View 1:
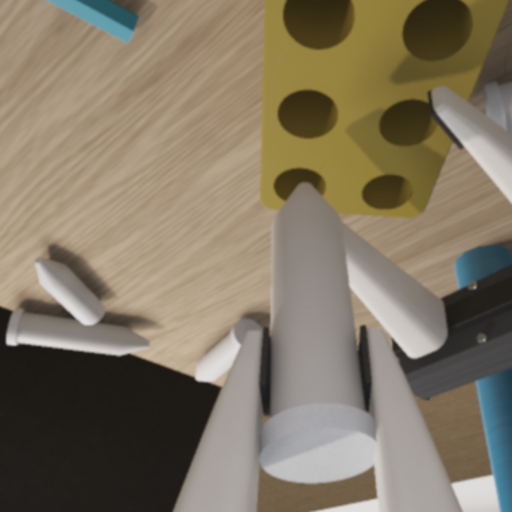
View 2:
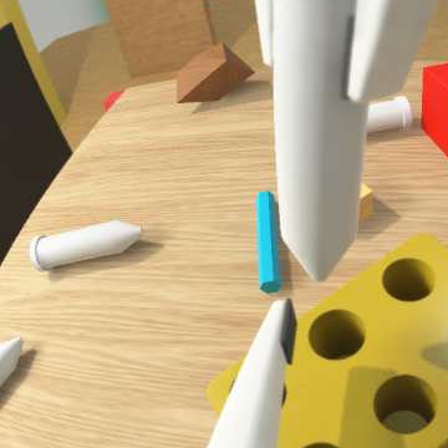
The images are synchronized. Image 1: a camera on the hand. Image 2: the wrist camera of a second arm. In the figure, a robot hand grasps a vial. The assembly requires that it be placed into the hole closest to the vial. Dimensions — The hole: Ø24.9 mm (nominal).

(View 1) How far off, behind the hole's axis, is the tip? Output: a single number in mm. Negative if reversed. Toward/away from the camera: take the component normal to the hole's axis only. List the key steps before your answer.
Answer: View 1: tip at (305, 188), hole at (308, 115)
View 2: tip at (319, 275), hole at (336, 334)
Let g be the gap along the axis, d the offset away from view 1's camera, and s the offset to the right in view 1
s ≈ -1.4 mm
In view 1 it looks 25.8 mm out along the axis: 0.64 g + 0.77 d = 25.8
In view 2 it looks 21.1 mm out along the axis: 0.5 g - 0.45 d - 0.75 s = 21.1
Solving: g = 40.2 mm, d = 0.1 mm
=> 0.1
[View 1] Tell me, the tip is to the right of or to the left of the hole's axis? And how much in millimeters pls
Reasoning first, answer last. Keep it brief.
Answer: Tip at (305, 188), hole at (308, 115)
Gap along the axis ≈ 40.5 mm
Pushed straight in, it lands at (304, 115)
Its miss has a component of 3.5 px to the left
Scale that way ≈ 2.46 px/mm
Offset = 3.5 / 2.46 = 1.4 mm
=> Left, 1.4 mm
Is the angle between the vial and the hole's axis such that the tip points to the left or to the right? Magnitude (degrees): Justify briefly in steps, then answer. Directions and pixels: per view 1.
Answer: Tip at (305, 188)
50 mm back along its center line: (310, 289)
If it were straight, that would be at (305, 306)
The difference has a component of 5.3 px to the right
At about 3.23 px/mm, that's 5.3 / 3.23 = 1.6 mm
Its back end leans asin(1.6 / 50) = 2° that way, so its tip points to the left
=> Left, 2°
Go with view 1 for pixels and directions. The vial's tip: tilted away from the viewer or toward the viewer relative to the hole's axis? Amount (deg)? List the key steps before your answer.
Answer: If it were straight, the vial would be seen about 47° from end-on
It's seen about 37° from end-on
Its back end leans 47 - 37 = 10° toward the viewer, so its tip points away from the viewer
=> Away, 10°
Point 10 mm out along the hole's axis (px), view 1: (308, 132)
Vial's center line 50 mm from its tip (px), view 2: (320, 150)
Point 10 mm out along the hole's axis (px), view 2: (333, 322)
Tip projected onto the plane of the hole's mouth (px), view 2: (334, 332)
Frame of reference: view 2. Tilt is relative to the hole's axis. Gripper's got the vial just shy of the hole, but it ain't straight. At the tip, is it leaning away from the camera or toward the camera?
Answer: Toward
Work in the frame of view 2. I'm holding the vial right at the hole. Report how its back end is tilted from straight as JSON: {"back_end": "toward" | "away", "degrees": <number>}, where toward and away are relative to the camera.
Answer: {"back_end": "away", "degrees": 3}
